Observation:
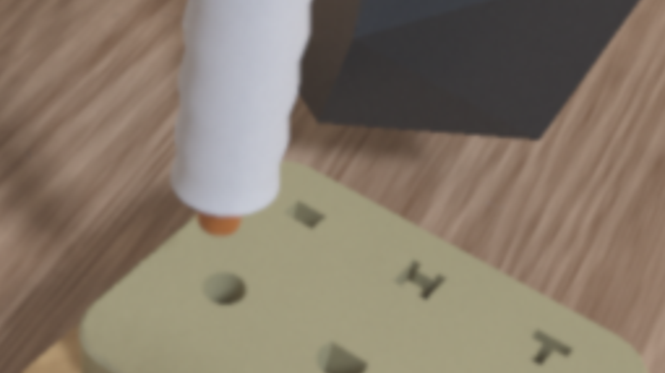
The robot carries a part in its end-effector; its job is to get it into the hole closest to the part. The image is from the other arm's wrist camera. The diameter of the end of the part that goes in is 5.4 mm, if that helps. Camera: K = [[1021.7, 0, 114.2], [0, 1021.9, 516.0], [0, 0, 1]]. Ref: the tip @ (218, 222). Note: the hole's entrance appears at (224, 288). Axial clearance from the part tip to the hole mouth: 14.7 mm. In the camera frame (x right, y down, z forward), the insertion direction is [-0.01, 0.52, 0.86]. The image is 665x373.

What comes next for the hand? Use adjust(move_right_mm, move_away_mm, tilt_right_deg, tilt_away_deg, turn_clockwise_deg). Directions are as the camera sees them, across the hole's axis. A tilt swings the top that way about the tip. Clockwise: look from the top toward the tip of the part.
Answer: adjust(1.9, 3.4, 0, -2, 0)

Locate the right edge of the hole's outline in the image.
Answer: (246, 291)

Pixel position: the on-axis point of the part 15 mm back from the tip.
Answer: (233, 115)

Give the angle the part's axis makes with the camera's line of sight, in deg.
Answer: 50

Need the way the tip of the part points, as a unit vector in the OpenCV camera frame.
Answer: [-0.02, 0.55, 0.84]

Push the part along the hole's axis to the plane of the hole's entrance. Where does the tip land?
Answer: (208, 304)
